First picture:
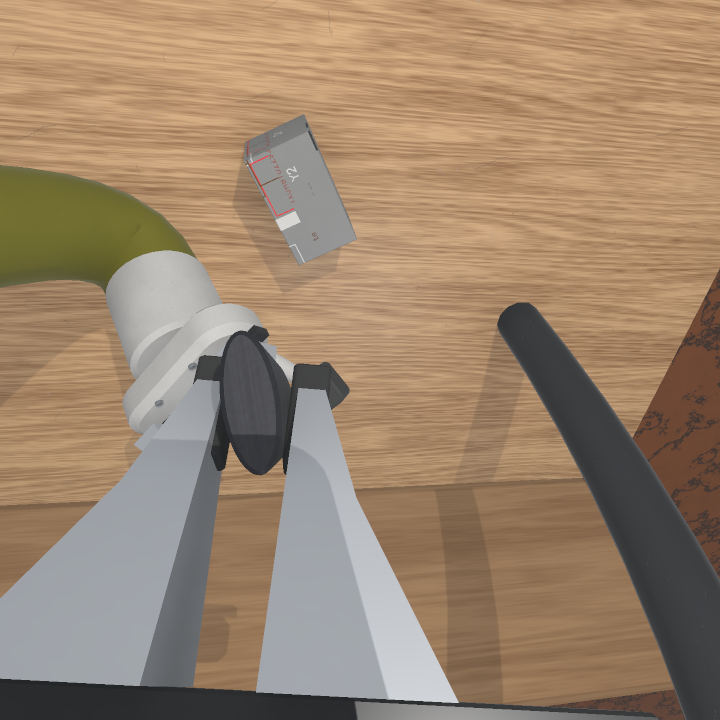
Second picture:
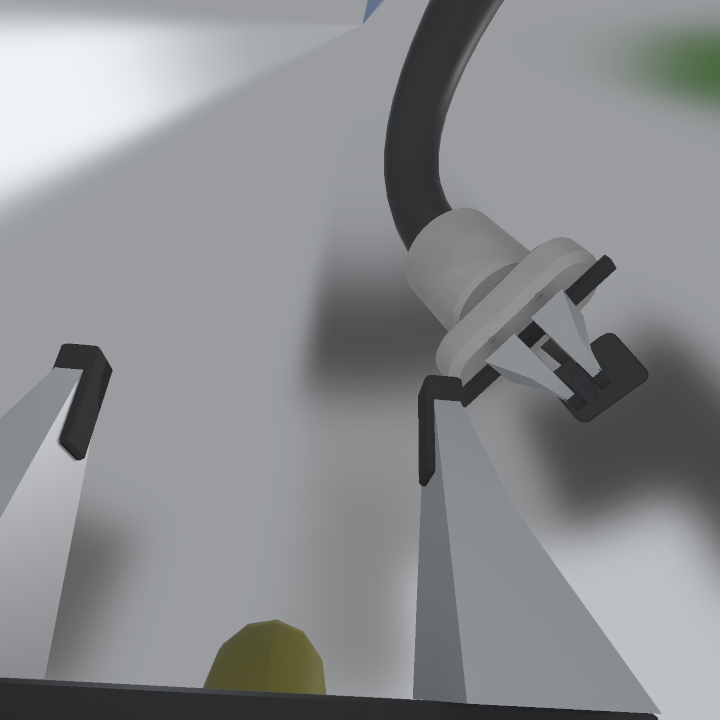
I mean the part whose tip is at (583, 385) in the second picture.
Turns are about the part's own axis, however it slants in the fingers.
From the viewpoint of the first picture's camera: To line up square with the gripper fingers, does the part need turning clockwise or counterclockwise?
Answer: Clockwise
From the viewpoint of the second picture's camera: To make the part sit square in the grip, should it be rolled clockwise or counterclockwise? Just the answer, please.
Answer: Counterclockwise
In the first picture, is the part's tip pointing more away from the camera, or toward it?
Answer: Away
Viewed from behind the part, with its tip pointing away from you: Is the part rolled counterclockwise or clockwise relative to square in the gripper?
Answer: Counterclockwise
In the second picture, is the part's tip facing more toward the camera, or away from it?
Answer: Toward
